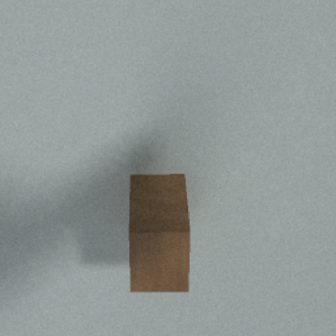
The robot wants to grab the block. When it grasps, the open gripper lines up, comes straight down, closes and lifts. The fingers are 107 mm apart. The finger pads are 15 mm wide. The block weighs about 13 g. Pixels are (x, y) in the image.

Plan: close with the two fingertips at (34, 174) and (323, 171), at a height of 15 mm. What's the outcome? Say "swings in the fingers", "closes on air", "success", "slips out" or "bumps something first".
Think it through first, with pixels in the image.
Way in: clear.
Between the pads: nothing. They close 5 mm to the side of it.
Answer: closes on air
